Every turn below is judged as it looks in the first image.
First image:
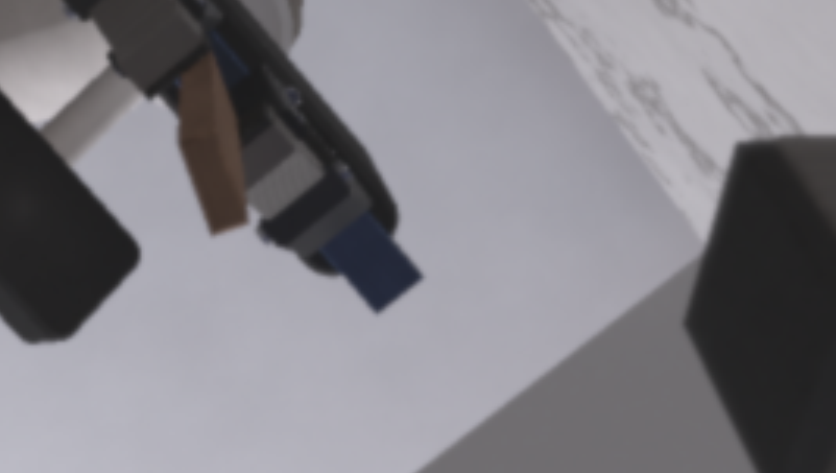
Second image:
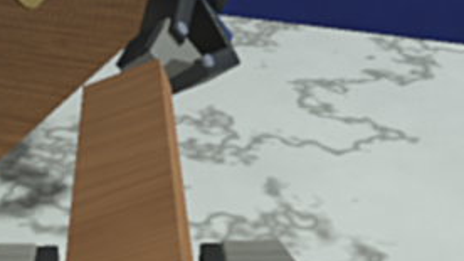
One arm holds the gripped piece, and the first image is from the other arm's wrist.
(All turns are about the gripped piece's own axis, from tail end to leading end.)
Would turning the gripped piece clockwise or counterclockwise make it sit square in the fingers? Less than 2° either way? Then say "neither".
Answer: Counterclockwise

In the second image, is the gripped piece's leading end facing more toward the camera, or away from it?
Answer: Away
